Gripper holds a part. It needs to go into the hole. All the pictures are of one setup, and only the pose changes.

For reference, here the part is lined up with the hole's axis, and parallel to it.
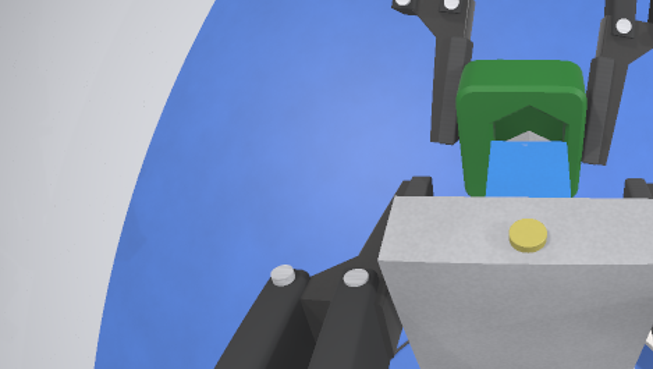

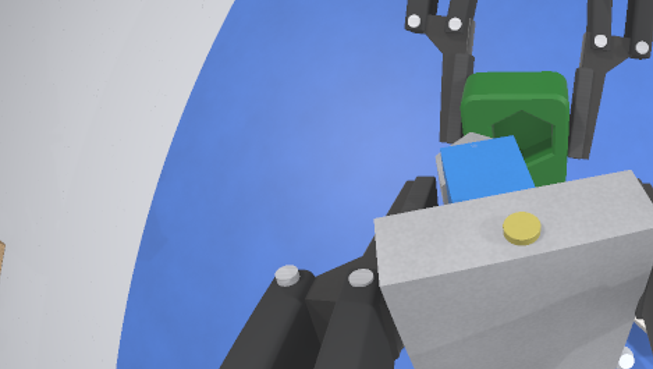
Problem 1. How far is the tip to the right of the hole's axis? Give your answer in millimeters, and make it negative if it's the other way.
-14.5
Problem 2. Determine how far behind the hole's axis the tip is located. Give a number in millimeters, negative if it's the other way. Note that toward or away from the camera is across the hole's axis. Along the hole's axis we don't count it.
-15.4
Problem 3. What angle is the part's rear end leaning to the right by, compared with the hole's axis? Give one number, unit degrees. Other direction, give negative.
16
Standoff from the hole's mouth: 31.5 mm

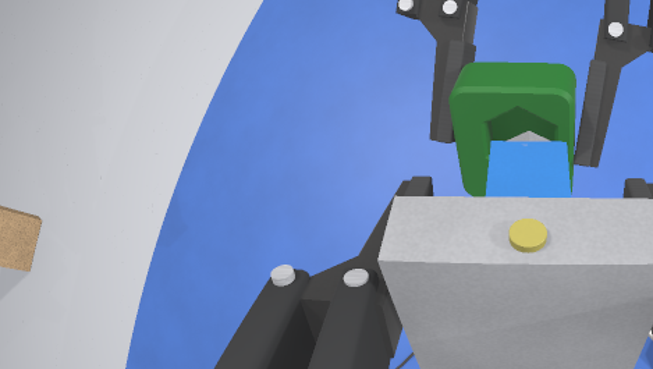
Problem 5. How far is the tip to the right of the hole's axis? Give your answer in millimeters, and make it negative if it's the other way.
3.6
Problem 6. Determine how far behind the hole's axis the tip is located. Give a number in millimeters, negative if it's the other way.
-3.2
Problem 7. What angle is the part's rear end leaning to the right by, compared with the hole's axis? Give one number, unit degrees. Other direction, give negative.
6
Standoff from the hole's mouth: 12.3 mm
